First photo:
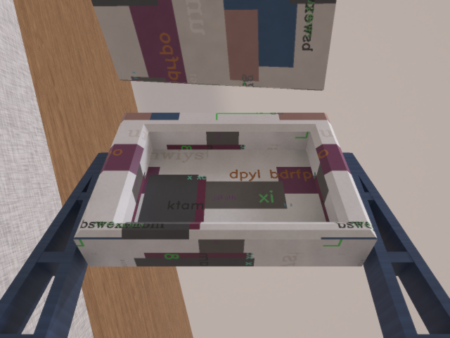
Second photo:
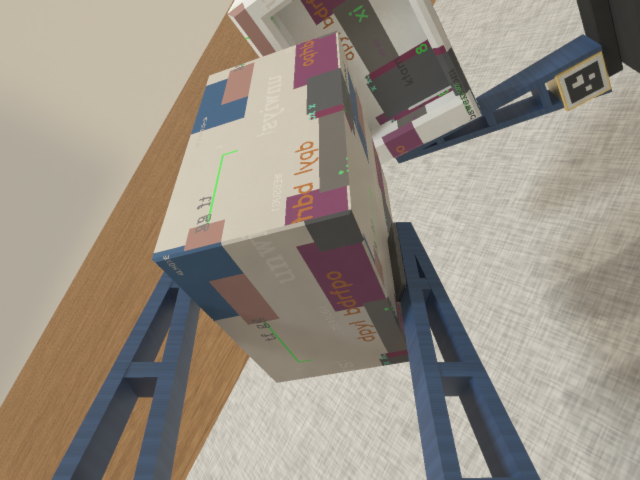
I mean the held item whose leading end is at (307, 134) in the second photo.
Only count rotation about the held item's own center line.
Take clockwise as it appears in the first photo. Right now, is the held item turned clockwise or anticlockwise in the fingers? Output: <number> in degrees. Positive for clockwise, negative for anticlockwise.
-21.5
